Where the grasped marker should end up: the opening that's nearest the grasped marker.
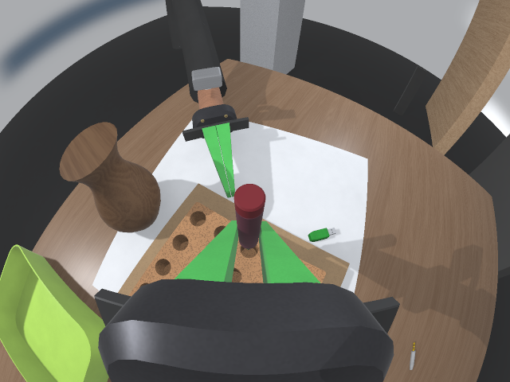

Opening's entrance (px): (249, 249)
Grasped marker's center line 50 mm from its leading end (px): (248, 233)
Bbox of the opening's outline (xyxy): [240, 241, 258, 258]
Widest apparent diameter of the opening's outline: 18 px
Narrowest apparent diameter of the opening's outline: 17 px
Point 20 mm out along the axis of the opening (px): (249, 244)
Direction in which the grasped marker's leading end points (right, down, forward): [-0.04, 0.50, 0.87]
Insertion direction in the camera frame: [-0.04, 0.50, 0.87]

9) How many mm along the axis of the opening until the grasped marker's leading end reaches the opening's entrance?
Unclear when looking along the axis: about 0 to 17 mm. A look from the side would settle it.
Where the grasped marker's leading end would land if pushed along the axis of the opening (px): (248, 249)
